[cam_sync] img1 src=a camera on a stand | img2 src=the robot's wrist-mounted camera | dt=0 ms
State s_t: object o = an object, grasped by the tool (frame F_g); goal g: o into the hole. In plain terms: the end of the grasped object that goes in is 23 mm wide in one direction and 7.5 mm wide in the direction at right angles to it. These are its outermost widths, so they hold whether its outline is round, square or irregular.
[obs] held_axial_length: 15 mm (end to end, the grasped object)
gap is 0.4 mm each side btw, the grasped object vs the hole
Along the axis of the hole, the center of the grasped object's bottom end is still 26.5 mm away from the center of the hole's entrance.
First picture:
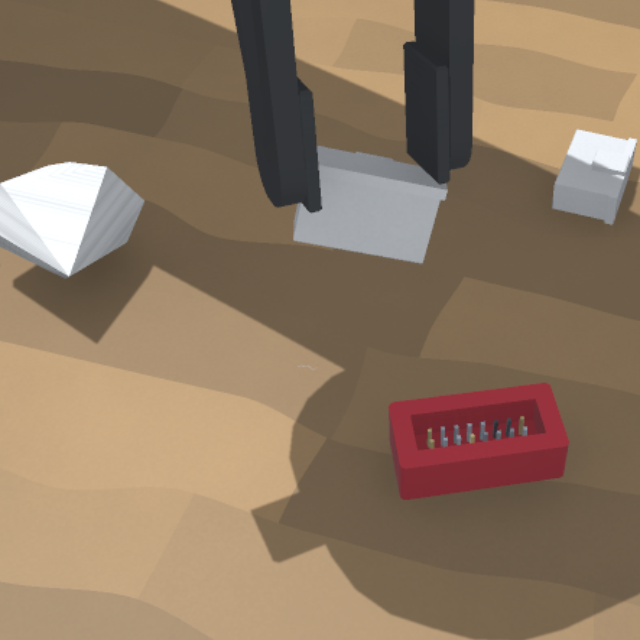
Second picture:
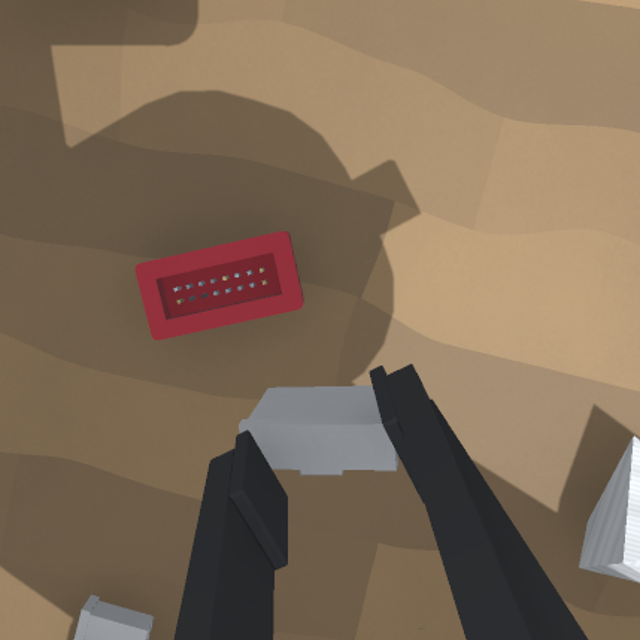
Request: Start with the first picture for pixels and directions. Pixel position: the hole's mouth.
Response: [478, 424]
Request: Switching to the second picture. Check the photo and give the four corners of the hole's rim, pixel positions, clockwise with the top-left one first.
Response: [155, 278], [273, 252], [282, 294], [165, 320]
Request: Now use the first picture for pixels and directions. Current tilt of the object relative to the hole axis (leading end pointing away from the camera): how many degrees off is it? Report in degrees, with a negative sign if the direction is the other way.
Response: -14
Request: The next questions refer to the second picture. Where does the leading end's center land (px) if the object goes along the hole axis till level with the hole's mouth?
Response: [334, 380]
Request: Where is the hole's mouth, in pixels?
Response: [218, 286]
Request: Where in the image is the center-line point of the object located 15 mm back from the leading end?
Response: [316, 446]
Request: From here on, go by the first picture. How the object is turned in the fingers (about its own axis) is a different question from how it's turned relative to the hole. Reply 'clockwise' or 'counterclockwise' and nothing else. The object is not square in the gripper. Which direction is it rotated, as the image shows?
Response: clockwise
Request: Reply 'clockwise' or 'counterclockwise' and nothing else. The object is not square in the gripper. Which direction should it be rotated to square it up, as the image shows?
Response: counterclockwise
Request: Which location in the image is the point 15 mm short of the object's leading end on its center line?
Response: [376, 167]
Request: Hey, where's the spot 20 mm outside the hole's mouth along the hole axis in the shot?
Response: [483, 349]
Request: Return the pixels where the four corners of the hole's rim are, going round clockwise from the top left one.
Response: [410, 415], [535, 398], [546, 432], [417, 450]
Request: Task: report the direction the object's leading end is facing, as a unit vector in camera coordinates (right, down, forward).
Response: [-0.27, 0.84, 0.46]
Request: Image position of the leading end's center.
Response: [357, 243]
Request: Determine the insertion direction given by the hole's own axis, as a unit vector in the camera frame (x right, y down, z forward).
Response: [-0.06, 0.72, 0.69]
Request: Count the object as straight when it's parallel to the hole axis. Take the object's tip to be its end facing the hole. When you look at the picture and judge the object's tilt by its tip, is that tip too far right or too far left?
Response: The tip is too far left.
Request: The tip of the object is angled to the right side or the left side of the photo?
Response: It is angled to the left side.
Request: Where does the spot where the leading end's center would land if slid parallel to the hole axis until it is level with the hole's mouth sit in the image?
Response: [362, 345]
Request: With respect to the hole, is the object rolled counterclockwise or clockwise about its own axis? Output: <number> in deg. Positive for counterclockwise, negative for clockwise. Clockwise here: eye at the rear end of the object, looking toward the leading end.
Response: -7
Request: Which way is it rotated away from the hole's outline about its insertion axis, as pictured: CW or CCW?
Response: CW
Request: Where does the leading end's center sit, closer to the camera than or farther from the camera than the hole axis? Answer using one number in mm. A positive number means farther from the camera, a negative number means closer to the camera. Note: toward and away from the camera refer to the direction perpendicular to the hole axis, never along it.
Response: 19.5
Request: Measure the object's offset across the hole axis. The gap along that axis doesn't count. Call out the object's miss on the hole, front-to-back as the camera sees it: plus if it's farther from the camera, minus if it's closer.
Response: +19.5 mm
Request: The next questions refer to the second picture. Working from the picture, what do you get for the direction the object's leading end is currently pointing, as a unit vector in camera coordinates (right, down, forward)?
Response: [0.26, -0.45, 0.86]
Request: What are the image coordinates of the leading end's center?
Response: [336, 405]
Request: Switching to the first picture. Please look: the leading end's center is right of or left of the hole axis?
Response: left
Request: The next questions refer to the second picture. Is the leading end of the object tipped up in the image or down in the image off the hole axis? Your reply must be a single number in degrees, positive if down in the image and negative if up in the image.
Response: -15
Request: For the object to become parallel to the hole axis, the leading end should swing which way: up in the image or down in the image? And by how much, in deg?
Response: down, 15°
